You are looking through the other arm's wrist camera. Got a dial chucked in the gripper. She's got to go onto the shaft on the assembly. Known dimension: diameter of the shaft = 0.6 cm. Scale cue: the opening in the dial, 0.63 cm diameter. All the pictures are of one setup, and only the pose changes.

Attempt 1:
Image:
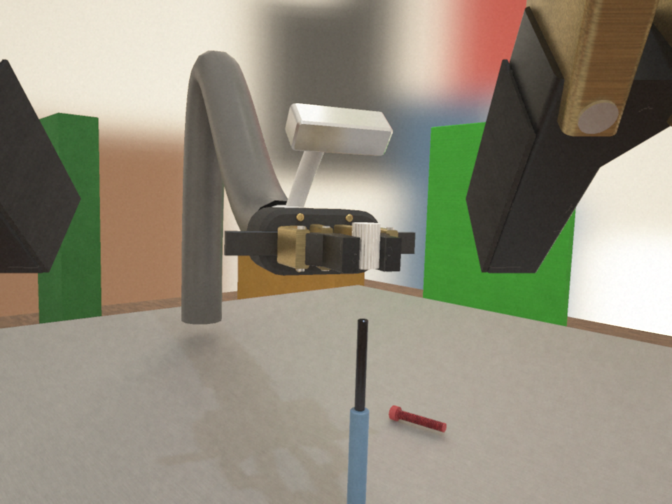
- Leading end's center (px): (364, 267)

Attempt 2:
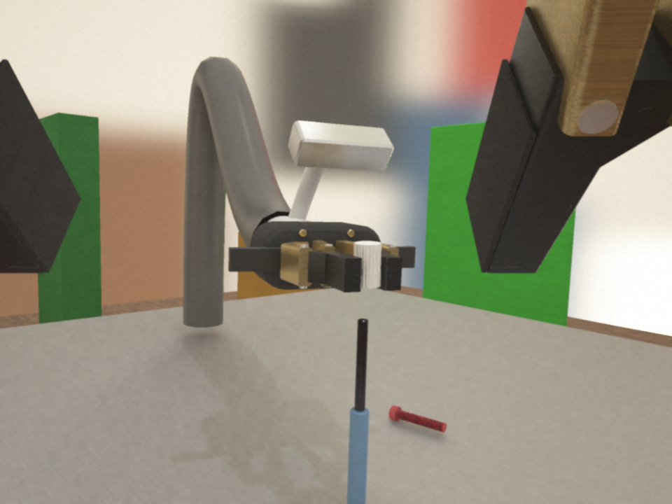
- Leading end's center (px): (366, 285)
